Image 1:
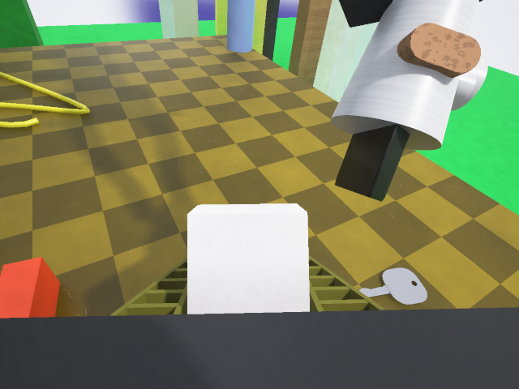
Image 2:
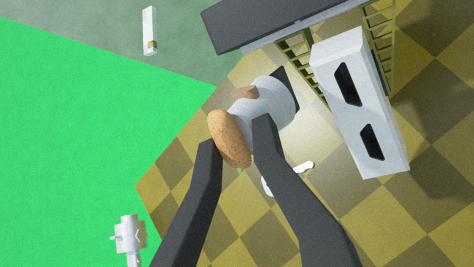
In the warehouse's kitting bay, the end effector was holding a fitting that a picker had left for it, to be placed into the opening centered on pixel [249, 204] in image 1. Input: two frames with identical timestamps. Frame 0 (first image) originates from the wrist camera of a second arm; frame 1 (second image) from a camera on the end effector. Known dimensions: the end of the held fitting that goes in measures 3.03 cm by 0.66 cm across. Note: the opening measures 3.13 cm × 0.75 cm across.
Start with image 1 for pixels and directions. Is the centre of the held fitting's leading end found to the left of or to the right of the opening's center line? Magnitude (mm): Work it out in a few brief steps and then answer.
Tip at (358, 193), opening at (249, 204)
Gap along the axis ≈ 2.8 mm
Pushed straight in, it lands at (358, 202)
Its miss has a component of 108.8 px to the right
Scale that way ≈ 3.19 px/mm
Offset = 108.8 / 3.19 = 34.1 mm
=> Right, 34.1 mm

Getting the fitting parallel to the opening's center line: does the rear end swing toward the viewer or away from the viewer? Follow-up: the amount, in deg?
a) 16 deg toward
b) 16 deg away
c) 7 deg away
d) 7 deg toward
c

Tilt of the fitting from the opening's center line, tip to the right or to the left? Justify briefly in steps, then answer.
Tip at (358, 193)
50 mm back along its center line: (423, 22)
If it were straight, that would be at (352, 29)
The difference has a component of 65.5 px to the right
At about 3.69 px/mm, that's 65.5 / 3.69 = 17.8 mm
Its rear end leans asin(17.8 / 50) = 21° that way, so its tip points to the left
=> Left

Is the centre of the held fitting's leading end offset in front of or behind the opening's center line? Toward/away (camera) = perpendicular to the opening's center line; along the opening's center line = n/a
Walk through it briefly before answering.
Image 1: tip at (358, 193), opening at (249, 204)
Image 2: tip at (287, 87), opening at (347, 86)
Let g be the gap along the axis, d the offset away from image 1's camera, and s the offset to the right in image 1
s ≈ 34.1 mm
In image 1 it looks 2.9 mm out along the axis: 1.0 g - 0.01 d = 2.9
In image 2 it looks -0.5 mm out along the axis: 0.51 g + 0.85 d + 0.13 s = -0.5
Solving: g = 2.8 mm, d = -7.5 mm
=> In front
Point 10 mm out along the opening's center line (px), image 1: (248, 175)
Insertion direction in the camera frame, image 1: [0.01, 1.00, -0.06]
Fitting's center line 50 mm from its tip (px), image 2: (241, 129)
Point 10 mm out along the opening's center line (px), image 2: (347, 95)
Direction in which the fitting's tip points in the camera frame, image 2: [0.58, -0.52, 0.63]
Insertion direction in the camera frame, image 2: [0.23, -0.61, 0.76]
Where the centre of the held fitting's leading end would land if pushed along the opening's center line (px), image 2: (288, 85)
